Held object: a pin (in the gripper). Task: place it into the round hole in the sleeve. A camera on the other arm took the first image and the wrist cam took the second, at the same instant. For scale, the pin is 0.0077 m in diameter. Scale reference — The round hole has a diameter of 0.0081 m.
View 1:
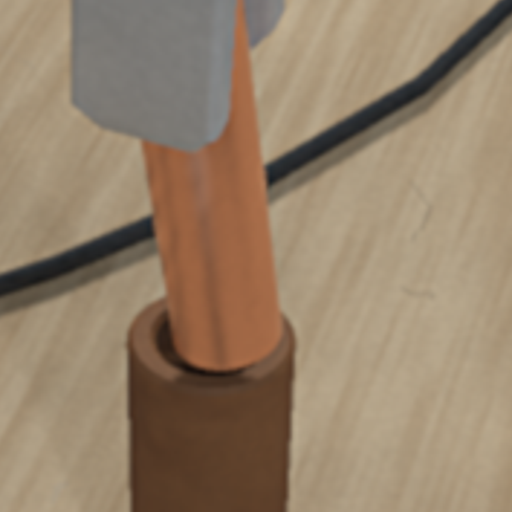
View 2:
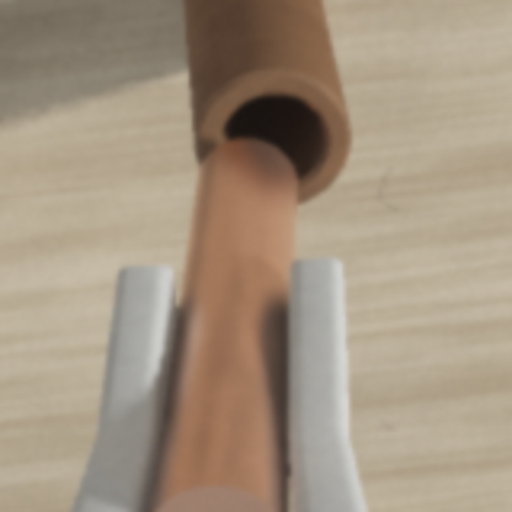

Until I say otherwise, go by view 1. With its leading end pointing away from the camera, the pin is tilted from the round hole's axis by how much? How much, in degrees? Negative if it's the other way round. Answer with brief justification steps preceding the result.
If it were straight, the pin would be seen about 51° from end-on
It's seen about 48° from end-on
Its tail end leans 51 - 48 = 3° nearer to the camera, so its leading end points further from the camera
Answer: 3
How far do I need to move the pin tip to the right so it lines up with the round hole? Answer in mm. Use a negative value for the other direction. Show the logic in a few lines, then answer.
Leading end at (227, 331), round hole at (211, 335)
Gap along the axis ≈ 2.7 mm
Pushed straight in, it lands at (226, 361)
Its miss has a component of 16.0 px to the right
Scale that way ≈ 14.04 px/mm
Offset = 16.0 / 14.04 = 1.1 mm
Answer: -1.1
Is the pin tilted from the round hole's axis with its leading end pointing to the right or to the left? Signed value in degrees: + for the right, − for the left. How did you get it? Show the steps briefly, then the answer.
Leading end at (227, 331)
10 mm back along its center line: (211, 219)
If it were straight, that would be at (229, 214)
The difference has a component of 18.2 px to the left
At about 14.98 px/mm, that's 18.2 / 14.98 = 1.2 mm
Its tail end leans asin(1.2 / 10) = 7° that way, so its leading end points to the right
Answer: 7
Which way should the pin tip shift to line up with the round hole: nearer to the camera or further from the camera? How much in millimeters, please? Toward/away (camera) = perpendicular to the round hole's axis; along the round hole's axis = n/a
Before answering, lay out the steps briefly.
View 1: leading end at (227, 331), round hole at (211, 335)
View 2: leading end at (246, 186), round hole at (273, 143)
Let g be the gap along the axis, d the offset away from view 1's camera, and s the offset to the right in view 1
s ≈ 1.1 mm
In view 1 it looks 0.3 mm out along the axis: 0.77 g + 0.63 d = 0.3
In view 2 it looks -2.5 mm across the axis (right is positive): 0.97 d + 0.24 s = -2.5
Solving: g = 2.7 mm, d = -2.8 mm
Answer: Further, 2.8 mm
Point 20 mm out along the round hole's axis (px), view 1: (214, 96)
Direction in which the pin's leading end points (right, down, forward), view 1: [0.11, 0.63, 0.77]
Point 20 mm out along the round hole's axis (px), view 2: (293, 282)
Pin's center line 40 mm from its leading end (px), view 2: (223, 469)
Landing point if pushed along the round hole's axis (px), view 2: (244, 168)
